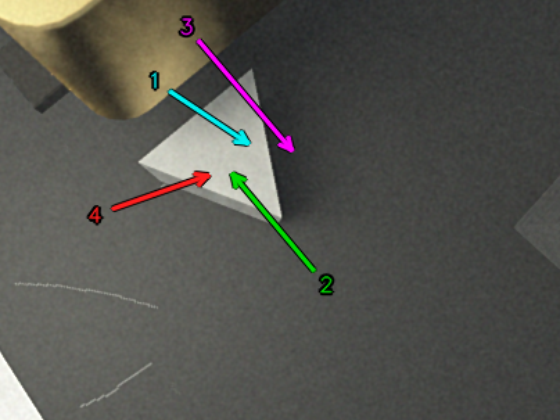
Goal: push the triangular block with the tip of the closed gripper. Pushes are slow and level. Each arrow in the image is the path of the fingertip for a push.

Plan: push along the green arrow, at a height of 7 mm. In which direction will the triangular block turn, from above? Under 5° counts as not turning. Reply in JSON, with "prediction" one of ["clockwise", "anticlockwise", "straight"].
{"prediction": "straight"}
